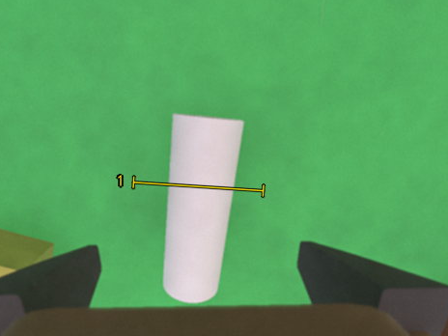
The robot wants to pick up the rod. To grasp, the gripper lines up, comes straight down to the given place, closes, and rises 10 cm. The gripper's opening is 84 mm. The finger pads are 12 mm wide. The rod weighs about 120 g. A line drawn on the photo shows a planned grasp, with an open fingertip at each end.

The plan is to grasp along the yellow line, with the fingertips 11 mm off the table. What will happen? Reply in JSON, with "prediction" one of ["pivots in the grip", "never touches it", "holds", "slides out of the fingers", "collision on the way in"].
{"prediction": "holds"}
